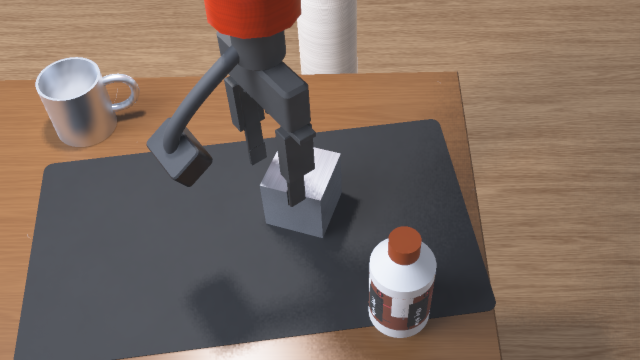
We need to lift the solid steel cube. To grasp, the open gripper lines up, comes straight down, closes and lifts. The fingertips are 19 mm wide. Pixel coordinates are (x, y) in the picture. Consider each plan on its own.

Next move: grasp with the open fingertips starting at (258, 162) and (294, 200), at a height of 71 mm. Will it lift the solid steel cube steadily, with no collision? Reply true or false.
false

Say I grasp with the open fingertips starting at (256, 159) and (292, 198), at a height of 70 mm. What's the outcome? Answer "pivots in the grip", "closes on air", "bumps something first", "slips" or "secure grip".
closes on air
